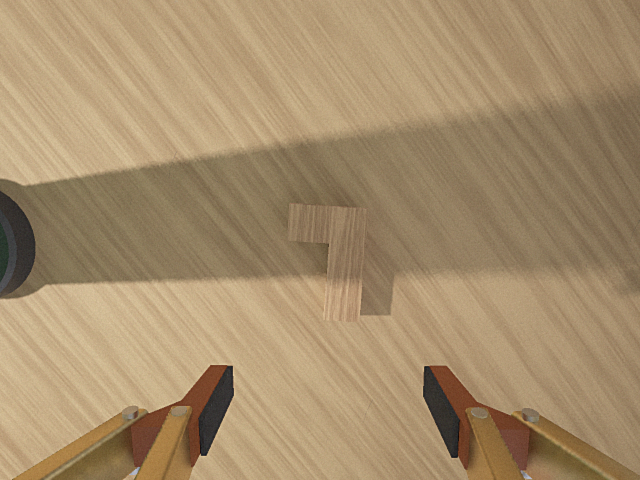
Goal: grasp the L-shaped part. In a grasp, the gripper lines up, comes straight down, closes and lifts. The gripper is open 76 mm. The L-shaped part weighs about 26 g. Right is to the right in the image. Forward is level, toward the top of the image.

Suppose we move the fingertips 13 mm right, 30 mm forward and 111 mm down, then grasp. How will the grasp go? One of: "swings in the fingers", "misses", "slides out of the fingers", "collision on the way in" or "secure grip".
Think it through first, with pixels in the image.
Open fingertips: [292, 257] and [401, 256]
Their height above the table: 20 mm
Way in: clear.
Between the pads: nothing. They close 5 mm short of it.
Answer: misses

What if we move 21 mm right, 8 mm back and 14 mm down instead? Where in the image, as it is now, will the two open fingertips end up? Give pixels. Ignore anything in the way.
[289, 382] and [462, 382]

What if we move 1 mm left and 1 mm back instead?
[232, 383] and [421, 384]

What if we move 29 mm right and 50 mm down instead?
[311, 332] and [453, 332]

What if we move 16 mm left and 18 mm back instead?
[196, 420] and [381, 421]

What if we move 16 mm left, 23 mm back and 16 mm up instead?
[182, 459] and [388, 461]

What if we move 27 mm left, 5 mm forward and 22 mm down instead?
[186, 344] and [351, 344]
